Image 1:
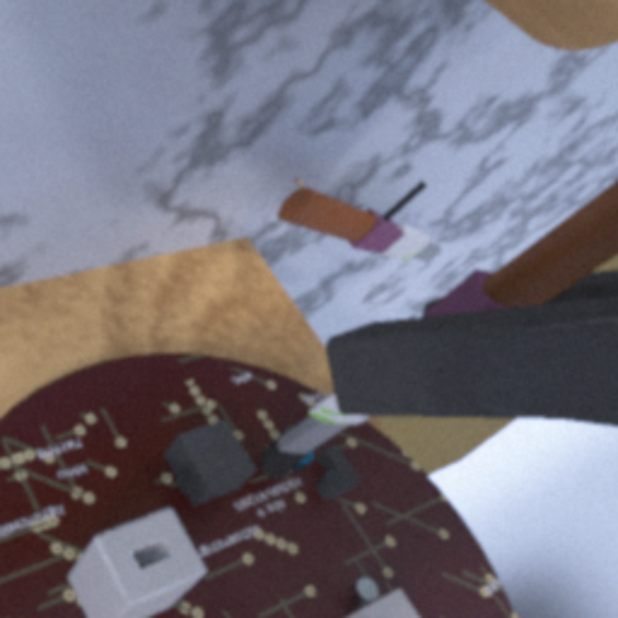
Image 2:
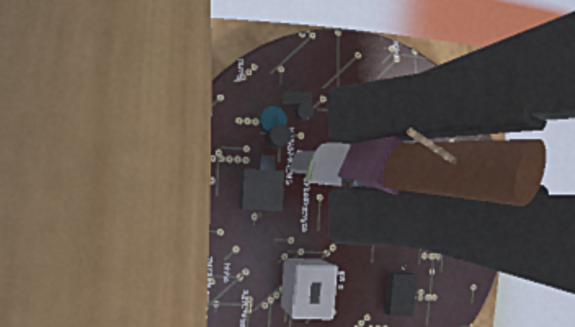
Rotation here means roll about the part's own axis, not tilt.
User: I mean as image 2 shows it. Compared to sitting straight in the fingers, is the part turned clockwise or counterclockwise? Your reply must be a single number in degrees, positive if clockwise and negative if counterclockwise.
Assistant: +26
